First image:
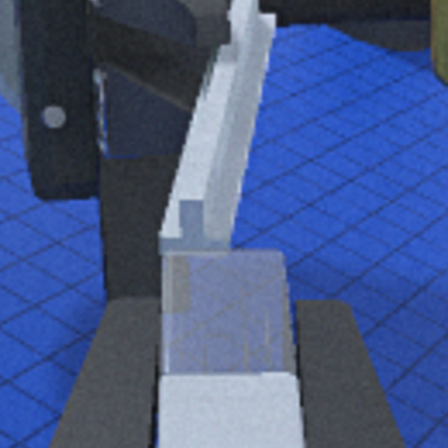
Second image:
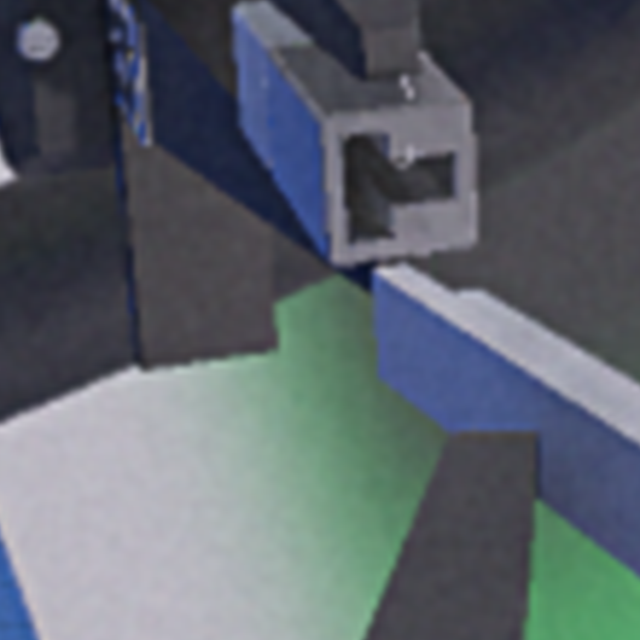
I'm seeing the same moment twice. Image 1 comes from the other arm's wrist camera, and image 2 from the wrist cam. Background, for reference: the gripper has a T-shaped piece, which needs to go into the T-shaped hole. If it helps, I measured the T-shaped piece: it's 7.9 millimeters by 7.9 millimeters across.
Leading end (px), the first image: (192, 228)
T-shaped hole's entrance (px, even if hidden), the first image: (223, 299)
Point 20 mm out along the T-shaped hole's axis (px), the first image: (219, 204)
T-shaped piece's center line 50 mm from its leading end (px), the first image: (241, 32)
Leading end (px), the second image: (428, 316)
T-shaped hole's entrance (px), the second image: (399, 183)
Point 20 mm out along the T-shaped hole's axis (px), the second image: (467, 270)
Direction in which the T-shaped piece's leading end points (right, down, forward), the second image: [-0.37, -0.10, 0.93]
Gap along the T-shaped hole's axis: 19.7 mm
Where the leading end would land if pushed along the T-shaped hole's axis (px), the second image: (364, 226)
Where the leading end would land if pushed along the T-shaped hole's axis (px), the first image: (192, 324)
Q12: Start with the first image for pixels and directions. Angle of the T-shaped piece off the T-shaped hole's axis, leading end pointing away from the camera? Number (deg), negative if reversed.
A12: 4
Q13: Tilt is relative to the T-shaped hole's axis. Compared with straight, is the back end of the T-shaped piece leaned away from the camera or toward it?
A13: Toward the camera
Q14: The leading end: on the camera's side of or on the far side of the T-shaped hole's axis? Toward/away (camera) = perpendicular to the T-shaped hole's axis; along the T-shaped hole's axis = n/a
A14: Far side
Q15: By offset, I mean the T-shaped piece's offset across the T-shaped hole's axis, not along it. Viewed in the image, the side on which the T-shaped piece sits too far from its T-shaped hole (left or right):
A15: Left
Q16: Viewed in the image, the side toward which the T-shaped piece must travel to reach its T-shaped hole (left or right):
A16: Right
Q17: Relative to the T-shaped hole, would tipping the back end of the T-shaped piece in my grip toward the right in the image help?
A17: No
